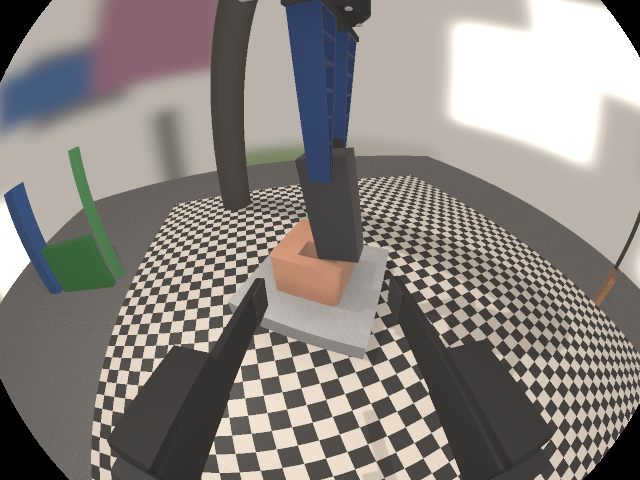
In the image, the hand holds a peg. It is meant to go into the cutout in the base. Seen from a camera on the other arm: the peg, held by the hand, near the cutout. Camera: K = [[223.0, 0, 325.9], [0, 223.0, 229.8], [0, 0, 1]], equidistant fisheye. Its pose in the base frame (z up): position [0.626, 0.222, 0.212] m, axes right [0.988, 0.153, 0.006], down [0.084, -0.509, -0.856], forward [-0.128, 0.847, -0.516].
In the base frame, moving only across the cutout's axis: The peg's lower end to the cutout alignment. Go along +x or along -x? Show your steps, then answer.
Move right ≈ -20.6 mm, along [0.99, 0.12, 0.00]
Move to the far side ≈ 8.3 mm, along [-0.12, 0.99, 0.00]
x: -20.6 × 0.99 + 8.3 × -0.12 = -21.4 mm
Final answer: -x
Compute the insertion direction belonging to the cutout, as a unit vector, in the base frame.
[0.00, 0.00, -1.00]
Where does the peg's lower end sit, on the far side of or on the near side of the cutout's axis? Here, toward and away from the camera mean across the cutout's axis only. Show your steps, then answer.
Bottom at [341, 252], cutout at [321, 251]
Gap along the axis ≈ 5.8 mm
Pushed straight in, it lands at [341, 256]
Its miss has a component of 4.8 px to the near side
Scale that way ≈ 0.59 px/mm
Offset = 4.8 / 0.59 = 8.1 mm
Final answer: Near side
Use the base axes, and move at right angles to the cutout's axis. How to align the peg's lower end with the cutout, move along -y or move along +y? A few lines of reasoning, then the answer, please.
Move right ≈ -20.6 mm, along [0.99, 0.12, 0.00]
Move to the far side ≈ 8.3 mm, along [-0.12, 0.99, 0.00]
y: -20.6 × 0.12 + 8.3 × 0.99 = 5.7 mm
Final answer: +y
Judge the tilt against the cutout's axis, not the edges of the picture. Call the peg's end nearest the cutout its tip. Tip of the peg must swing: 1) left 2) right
1
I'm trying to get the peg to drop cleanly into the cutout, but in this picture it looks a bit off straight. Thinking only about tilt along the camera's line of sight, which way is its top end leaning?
Toward the camera
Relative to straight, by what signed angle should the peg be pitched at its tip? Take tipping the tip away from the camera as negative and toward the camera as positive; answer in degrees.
+3°
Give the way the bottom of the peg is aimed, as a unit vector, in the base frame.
[0.16, 0.08, -0.98]
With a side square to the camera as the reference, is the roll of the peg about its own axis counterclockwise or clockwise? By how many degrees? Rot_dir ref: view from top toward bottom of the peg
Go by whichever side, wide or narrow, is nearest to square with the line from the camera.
Clockwise, 22°
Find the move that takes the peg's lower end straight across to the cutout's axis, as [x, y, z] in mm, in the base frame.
[-21.4, 5.7, 0.0]
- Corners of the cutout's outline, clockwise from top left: [307, 241], [343, 248], [336, 263], [297, 254]
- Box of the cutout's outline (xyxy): [297, 241, 343, 263]
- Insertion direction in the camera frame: [-0.01, 0.86, 0.52]
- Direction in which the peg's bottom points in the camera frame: [0.16, 0.82, 0.55]
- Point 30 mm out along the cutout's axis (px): [320, 226]
